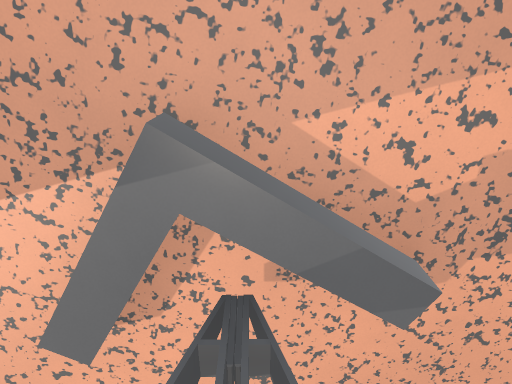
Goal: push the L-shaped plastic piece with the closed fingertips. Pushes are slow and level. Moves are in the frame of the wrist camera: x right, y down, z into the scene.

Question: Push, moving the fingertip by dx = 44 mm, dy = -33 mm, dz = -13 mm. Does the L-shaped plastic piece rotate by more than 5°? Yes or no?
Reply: Yes

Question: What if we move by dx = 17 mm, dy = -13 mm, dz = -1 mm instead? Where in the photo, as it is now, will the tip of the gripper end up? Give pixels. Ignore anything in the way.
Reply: (285, 268)
